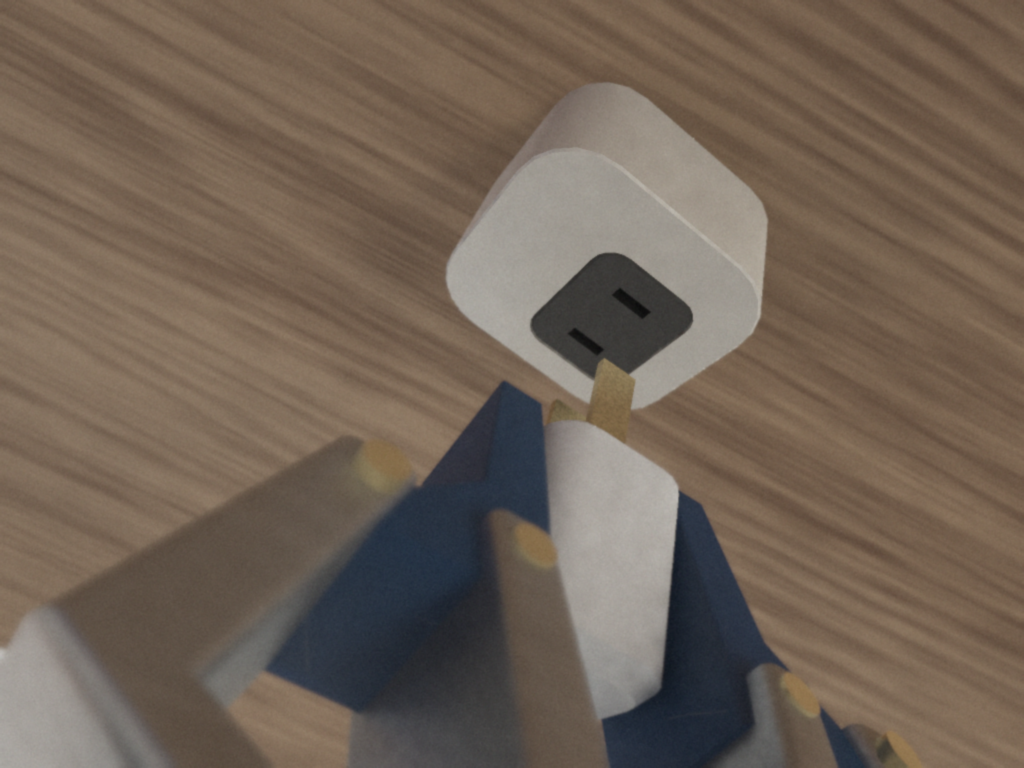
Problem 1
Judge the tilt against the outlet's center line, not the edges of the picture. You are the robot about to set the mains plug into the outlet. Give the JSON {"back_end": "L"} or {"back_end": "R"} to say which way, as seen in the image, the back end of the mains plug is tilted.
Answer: {"back_end": "R"}
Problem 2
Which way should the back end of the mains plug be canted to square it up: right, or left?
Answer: It should be canted left.
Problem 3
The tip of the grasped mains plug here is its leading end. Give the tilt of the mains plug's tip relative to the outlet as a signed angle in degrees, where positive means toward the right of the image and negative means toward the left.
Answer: -3°
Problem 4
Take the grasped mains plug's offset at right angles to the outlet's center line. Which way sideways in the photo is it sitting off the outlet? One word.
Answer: right
